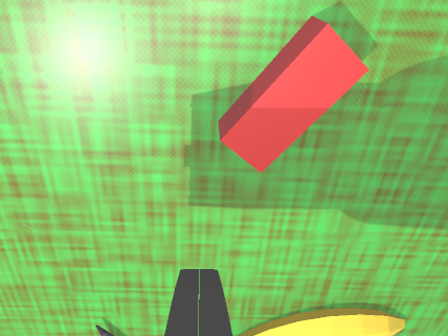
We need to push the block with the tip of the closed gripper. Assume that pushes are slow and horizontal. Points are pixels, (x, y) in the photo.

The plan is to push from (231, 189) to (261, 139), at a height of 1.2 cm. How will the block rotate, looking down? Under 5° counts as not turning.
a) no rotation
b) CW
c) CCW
a
